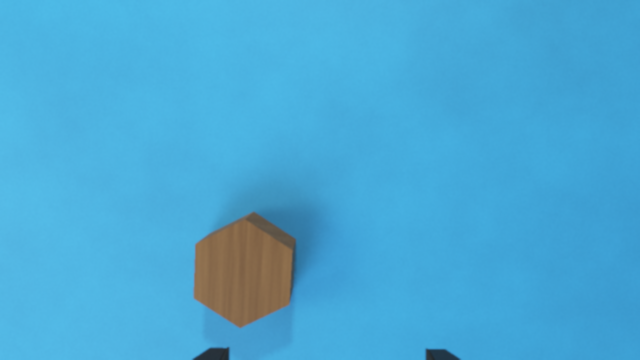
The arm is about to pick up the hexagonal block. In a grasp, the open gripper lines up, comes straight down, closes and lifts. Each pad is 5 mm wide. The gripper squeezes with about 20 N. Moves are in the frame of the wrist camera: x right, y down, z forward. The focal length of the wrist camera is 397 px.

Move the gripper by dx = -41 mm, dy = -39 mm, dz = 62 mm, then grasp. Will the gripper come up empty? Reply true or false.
true

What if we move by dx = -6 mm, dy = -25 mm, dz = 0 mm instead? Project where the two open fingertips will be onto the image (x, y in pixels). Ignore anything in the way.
(211, 280) and (406, 280)

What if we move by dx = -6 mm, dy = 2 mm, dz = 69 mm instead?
(248, 298) and (377, 299)
